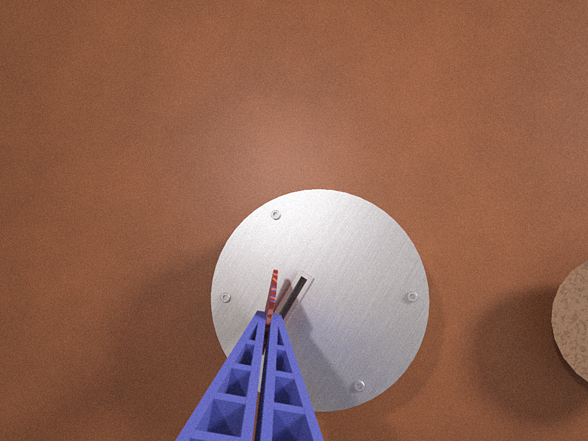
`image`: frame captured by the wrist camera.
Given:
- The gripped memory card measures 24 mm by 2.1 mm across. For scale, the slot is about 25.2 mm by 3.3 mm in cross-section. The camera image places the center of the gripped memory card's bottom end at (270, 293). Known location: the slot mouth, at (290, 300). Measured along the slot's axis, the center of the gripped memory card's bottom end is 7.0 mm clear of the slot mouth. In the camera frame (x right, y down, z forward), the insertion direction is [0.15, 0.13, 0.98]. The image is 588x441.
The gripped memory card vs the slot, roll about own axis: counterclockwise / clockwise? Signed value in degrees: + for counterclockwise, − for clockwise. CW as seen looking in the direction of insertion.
18
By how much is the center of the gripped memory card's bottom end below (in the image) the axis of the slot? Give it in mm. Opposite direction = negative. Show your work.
Leading end at (270, 293), slot at (290, 300)
Gap along the axis ≈ 7.0 mm
Pushed straight in, it lands at (273, 292)
Its miss has a component of 8.1 px up in the image
Scale that way ≈ 2.15 px/mm
Offset = 8.1 / 2.15 = 3.8 mm
=> -3.8
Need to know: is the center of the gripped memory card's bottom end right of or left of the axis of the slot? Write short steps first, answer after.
Leading end at (270, 293), slot at (290, 300)
Gap along the axis ≈ 7.0 mm
Pushed straight in, it lands at (273, 292)
Its miss has a component of 16.6 px left
Scale that way ≈ 2.09 px/mm
Offset = 16.6 / 2.09 = 7.9 mm
=> left
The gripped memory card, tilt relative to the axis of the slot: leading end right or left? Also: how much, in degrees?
8° left
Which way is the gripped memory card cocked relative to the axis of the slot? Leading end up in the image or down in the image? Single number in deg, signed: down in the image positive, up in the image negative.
-24
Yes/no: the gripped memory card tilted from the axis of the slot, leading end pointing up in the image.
yes
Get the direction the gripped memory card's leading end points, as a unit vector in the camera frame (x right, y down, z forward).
[-0.01, -0.28, 0.96]
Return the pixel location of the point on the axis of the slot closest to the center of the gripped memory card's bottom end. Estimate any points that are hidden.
(287, 301)
